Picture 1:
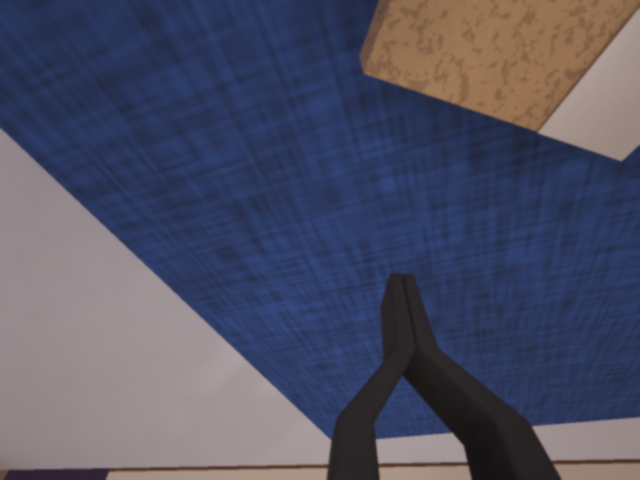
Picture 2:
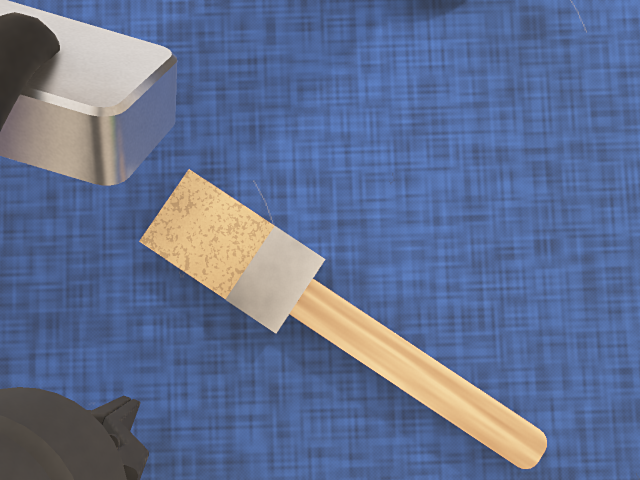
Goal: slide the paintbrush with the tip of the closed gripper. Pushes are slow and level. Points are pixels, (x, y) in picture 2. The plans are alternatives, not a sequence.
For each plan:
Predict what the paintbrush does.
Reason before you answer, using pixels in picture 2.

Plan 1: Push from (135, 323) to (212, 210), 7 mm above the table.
Center of mass: (317, 306)
Looking along the push, its line passes 62 mm left of the center of mass.
Pushing on the left turns it clockwise.
Answer: It slides, and turns clockwise by about 20° (seen from above).

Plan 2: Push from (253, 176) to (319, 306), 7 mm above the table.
Center of mass: (317, 306)
Looking along the push, its line passes 1 mm left of the center of mass.
The fingertip meets that side 60° from head-on, so it slides along it, and the force ends up right of the center of mass.
That turns it counterclockwise.
Answer: It slides, and turns counterclockwise by about 15° (seen from above).

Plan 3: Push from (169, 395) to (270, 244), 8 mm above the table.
Center of mass: (317, 306)
Looking along the push, its line passes 32 mm left of the center of mass.
Pushing on the left turns it clockwise.
Answer: It slides, and turns clockwise by about 20° (seen from above).
